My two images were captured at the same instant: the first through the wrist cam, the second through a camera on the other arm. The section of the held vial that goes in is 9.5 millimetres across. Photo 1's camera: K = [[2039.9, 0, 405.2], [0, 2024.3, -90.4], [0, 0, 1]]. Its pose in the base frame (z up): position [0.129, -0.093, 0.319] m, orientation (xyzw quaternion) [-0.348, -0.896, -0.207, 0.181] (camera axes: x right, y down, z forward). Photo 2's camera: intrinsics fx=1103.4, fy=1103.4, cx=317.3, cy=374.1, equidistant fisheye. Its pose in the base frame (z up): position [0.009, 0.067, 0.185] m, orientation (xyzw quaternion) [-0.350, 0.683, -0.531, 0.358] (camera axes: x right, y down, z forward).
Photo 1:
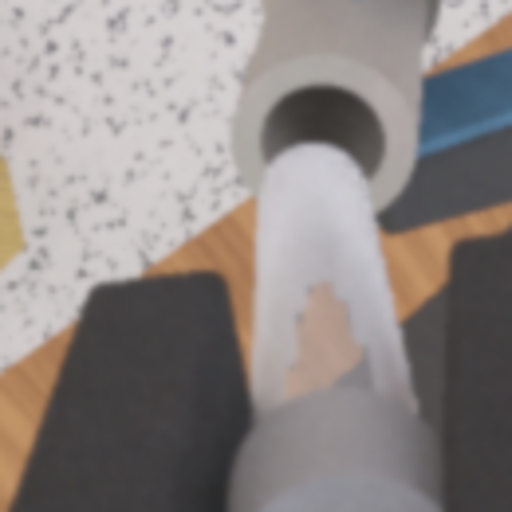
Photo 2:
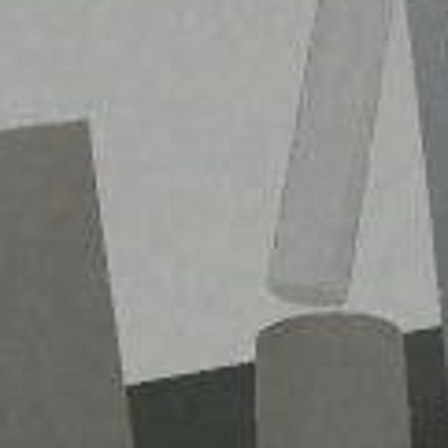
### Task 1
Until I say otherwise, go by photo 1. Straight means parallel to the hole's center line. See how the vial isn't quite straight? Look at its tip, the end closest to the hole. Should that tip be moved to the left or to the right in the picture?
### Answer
Right

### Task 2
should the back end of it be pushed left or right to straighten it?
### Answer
left

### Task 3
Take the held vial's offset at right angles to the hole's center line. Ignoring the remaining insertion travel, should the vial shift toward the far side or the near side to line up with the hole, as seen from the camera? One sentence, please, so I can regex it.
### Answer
It should shift toward the near side.

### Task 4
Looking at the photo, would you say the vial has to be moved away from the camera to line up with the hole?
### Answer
No

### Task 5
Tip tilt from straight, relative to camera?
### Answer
14° away from the camera.
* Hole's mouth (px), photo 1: (323, 142)
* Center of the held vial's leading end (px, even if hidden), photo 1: (313, 195)
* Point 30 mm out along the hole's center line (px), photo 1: (292, 300)
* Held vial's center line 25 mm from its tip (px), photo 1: (319, 266)
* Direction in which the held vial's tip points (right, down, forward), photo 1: [-0.06, -0.07, 1.00]
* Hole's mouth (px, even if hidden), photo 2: (328, 340)
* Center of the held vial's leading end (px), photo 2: (305, 296)
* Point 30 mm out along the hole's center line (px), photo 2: (318, 114)
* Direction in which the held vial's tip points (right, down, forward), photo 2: [-0.16, 0.97, -0.20]
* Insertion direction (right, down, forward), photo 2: [0.04, 0.94, -0.33]
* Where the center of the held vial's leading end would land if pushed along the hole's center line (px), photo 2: (307, 344)
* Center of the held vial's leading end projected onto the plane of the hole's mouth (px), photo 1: (318, 167)

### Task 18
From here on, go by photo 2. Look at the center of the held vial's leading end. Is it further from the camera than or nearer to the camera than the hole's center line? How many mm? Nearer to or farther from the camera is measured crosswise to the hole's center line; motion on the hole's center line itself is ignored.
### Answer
0.9 mm further
